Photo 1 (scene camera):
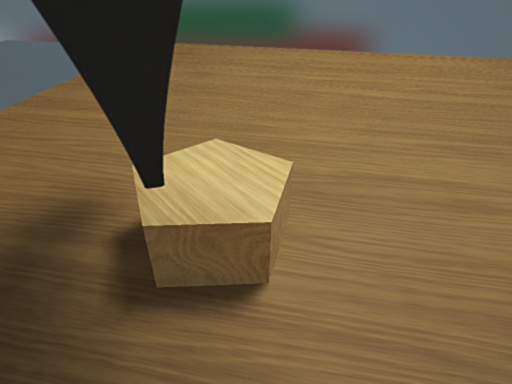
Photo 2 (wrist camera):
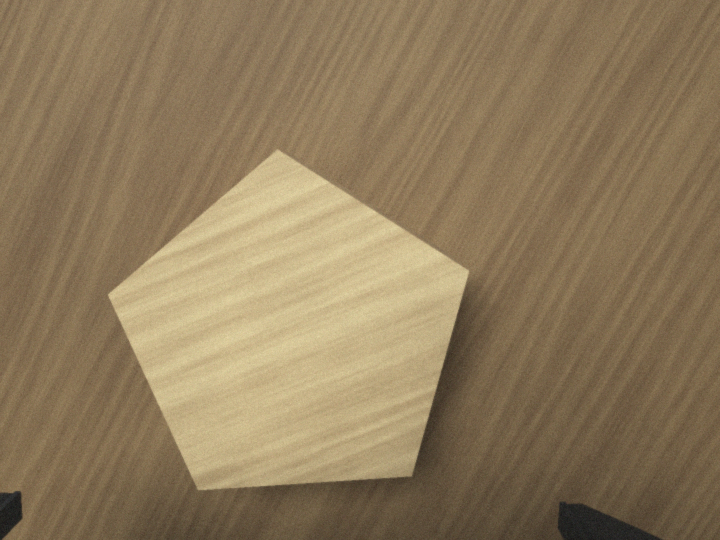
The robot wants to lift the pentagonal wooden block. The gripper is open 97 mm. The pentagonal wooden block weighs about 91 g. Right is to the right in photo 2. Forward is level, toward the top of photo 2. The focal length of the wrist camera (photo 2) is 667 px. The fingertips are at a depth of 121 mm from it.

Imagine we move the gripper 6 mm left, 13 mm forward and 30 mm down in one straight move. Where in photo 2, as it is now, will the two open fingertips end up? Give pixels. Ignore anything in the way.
(58, 383) and (493, 392)

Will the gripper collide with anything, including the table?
No.

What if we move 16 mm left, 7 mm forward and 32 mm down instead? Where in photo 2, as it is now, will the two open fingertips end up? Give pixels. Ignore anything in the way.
(19, 405) and (446, 414)

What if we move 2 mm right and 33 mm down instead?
(100, 433) and (521, 442)
